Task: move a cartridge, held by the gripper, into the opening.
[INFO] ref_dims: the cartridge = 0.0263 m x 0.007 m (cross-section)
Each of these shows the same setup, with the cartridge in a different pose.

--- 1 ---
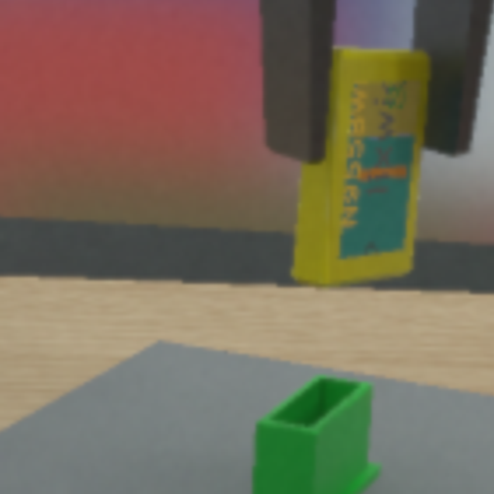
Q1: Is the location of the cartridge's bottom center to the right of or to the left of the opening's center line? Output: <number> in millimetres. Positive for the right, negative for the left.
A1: 4.9
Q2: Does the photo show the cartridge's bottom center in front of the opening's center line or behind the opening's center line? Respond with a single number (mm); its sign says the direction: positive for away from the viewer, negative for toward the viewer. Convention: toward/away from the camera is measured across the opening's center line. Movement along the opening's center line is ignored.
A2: -1.5
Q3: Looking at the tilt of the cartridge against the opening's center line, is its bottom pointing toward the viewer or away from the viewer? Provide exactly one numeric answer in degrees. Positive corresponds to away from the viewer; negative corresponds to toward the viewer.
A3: -4
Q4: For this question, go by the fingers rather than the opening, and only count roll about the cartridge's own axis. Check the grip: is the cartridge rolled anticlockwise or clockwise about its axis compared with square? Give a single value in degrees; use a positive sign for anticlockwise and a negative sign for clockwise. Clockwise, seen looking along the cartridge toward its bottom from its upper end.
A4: 21
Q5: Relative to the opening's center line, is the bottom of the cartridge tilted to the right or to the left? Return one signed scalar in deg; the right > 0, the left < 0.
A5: -1
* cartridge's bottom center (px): (353, 279)

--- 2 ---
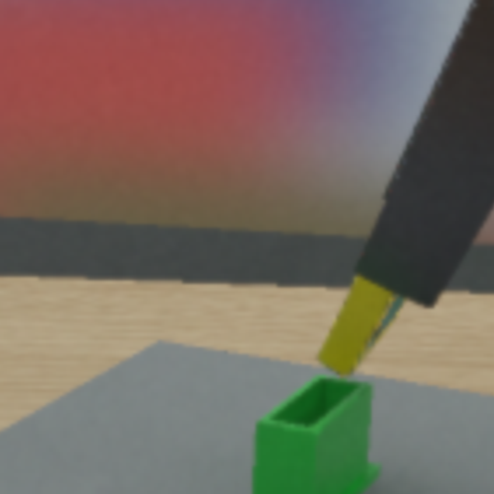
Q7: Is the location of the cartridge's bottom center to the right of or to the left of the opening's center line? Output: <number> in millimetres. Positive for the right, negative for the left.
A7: 6.0
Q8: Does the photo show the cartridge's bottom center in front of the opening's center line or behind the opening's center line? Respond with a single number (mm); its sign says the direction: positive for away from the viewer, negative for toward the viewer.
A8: 14.7
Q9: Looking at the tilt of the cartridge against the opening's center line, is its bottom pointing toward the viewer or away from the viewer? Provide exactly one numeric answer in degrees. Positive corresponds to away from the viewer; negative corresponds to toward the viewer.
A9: 18
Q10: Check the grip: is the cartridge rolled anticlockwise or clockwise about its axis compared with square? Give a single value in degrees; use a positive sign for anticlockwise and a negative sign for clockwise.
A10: -11
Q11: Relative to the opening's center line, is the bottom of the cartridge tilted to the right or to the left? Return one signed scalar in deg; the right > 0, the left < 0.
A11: -20
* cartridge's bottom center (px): (354, 343)

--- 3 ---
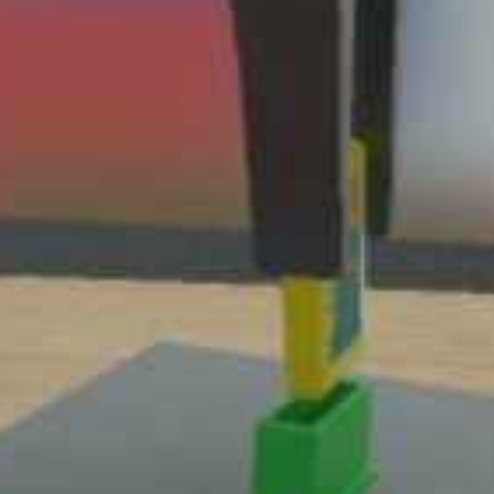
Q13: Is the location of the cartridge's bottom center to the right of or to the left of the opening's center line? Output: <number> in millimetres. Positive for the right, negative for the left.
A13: 1.4
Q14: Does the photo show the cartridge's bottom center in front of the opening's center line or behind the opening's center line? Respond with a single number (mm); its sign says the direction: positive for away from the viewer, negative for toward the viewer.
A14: -3.8
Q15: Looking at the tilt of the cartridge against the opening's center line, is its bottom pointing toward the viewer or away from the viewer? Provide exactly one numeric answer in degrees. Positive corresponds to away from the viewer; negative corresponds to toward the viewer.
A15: 2
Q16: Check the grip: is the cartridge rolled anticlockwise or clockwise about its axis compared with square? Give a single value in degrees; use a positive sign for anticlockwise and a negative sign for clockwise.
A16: 0
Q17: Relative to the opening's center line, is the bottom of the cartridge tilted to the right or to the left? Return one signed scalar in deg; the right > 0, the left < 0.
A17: 4
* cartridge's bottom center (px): (326, 376)

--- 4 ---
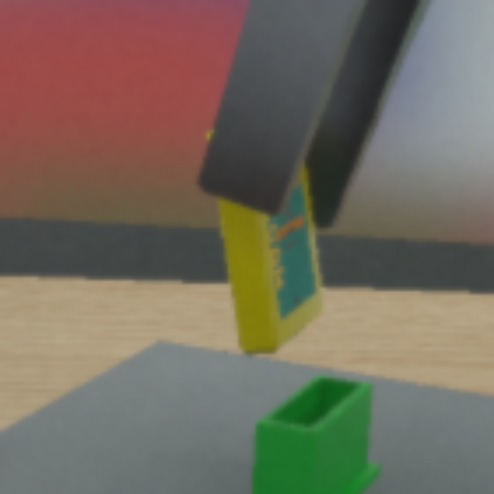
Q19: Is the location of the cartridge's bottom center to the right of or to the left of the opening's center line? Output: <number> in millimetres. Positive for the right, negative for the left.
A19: -6.4
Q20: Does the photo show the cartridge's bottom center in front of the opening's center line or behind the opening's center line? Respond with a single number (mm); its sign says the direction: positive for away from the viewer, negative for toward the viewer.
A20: 0.9
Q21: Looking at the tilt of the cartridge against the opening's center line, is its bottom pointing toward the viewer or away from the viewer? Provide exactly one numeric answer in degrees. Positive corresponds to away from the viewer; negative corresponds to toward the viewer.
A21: -2
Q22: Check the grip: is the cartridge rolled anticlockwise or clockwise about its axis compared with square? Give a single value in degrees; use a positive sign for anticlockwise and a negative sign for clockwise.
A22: -5
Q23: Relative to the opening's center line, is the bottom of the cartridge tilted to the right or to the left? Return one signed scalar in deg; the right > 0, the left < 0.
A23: 11
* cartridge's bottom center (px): (284, 335)

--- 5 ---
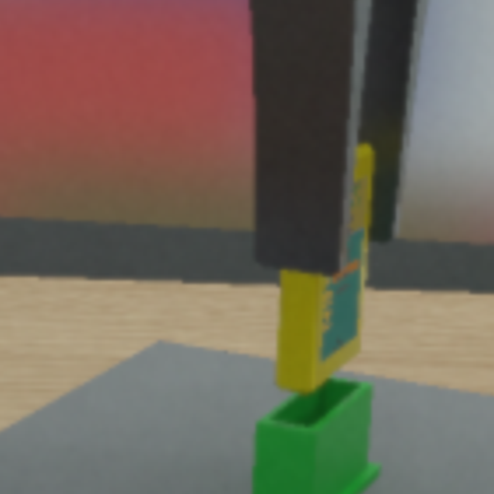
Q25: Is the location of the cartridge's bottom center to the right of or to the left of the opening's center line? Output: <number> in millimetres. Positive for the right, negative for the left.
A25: 0.0
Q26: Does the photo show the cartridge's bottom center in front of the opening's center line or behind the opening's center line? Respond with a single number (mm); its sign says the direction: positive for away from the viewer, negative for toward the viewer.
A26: 0.0
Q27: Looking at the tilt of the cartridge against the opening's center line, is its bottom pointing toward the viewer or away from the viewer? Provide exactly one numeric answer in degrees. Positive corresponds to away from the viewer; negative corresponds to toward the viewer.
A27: 0
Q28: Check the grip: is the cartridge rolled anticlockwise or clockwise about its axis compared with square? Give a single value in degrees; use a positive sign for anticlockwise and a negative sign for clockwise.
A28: 0
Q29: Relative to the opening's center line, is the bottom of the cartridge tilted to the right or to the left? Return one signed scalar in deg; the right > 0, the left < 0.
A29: 0
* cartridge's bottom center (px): (318, 373)
